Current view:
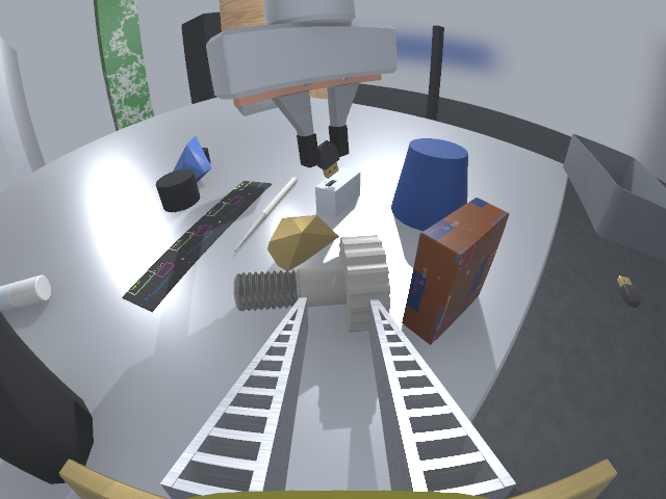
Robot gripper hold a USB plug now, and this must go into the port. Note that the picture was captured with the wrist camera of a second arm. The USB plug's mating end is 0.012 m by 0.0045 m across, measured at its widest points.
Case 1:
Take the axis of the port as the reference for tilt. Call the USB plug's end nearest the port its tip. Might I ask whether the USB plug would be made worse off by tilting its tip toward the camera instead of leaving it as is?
No

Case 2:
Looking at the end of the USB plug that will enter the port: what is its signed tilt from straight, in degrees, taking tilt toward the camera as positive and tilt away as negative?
-20°

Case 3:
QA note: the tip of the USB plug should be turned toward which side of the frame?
Left

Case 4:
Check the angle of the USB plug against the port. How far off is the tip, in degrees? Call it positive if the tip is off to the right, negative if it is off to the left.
+10°

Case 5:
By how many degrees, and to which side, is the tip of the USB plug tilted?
10° to the right
